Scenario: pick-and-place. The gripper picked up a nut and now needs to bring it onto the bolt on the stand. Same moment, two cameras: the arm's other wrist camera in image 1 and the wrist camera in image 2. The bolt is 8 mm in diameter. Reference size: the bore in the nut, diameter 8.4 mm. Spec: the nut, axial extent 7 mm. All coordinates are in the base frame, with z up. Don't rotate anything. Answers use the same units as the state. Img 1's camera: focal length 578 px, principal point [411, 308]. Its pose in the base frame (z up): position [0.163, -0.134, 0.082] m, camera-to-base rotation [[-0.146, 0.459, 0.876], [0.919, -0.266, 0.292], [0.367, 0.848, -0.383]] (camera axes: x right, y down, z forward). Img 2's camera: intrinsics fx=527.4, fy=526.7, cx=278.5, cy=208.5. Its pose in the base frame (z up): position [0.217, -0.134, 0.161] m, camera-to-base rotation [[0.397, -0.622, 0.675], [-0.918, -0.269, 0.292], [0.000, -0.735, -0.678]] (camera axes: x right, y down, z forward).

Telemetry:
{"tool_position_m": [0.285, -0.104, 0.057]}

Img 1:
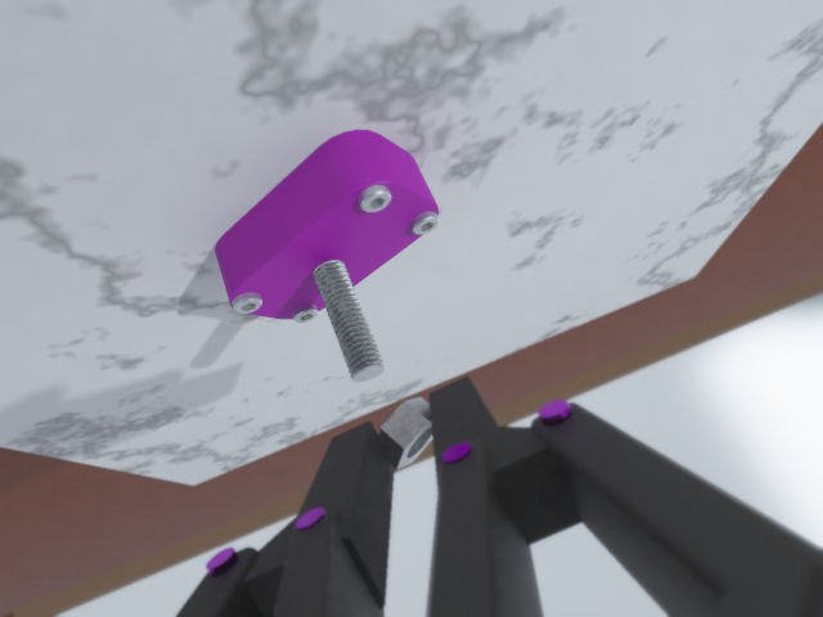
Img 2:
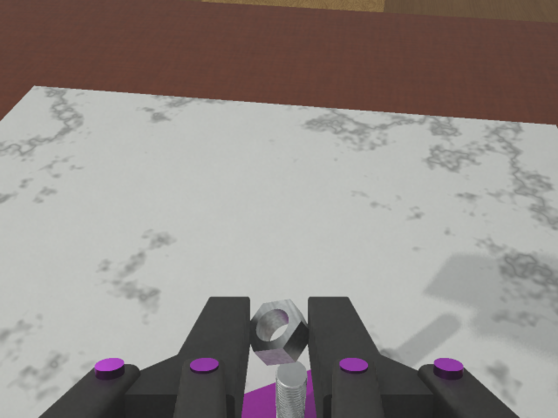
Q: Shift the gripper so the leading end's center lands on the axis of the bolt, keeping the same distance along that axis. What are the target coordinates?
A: [0.284, -0.106, 0.057]
